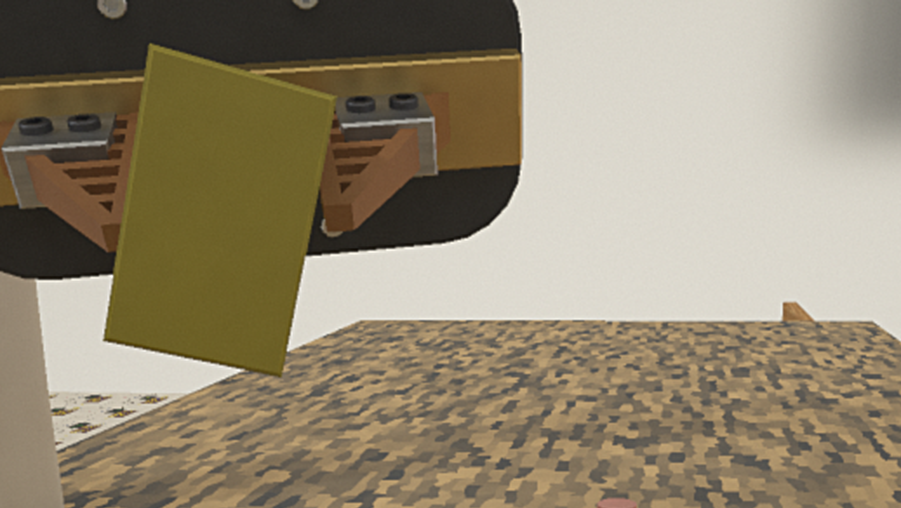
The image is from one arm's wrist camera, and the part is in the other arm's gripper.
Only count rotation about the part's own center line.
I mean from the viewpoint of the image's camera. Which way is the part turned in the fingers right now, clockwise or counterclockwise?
Clockwise
